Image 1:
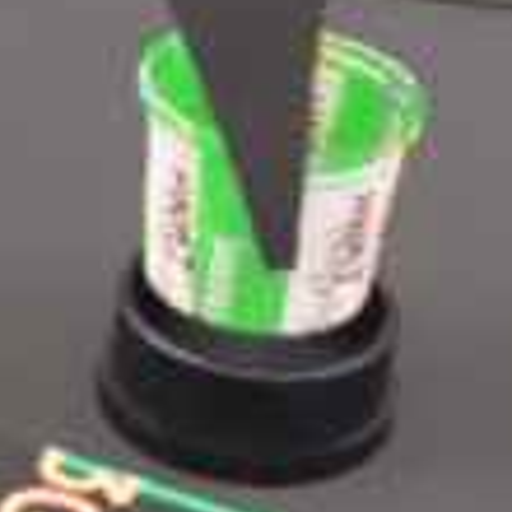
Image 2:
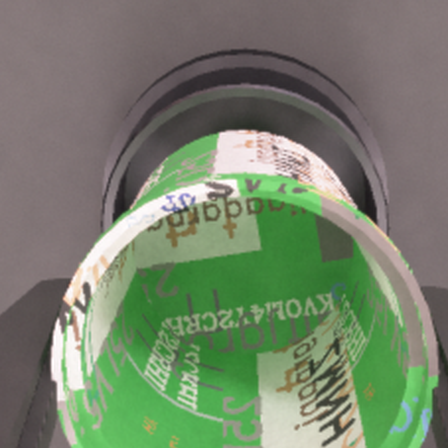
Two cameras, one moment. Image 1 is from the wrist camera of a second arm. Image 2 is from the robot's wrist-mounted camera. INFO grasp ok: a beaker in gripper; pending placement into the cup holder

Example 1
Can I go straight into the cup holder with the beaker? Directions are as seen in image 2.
Yes. It's lined up and straight, so slide it straight in.
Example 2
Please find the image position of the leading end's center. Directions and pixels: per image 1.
(257, 271)
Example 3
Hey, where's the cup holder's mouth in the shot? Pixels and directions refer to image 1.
(259, 295)
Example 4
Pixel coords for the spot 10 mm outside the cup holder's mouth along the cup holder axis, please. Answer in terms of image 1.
(268, 236)
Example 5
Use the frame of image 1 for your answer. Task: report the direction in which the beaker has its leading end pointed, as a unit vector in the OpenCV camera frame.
[-0.14, 0.81, 0.57]
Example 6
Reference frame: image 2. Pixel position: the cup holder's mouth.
(244, 227)
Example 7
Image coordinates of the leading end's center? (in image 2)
(243, 244)
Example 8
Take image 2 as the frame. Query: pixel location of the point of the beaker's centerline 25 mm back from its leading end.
(243, 343)
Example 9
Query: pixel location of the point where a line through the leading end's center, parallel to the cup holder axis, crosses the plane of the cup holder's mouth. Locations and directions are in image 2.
(243, 233)
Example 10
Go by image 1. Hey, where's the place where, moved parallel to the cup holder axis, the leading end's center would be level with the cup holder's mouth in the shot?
(254, 294)
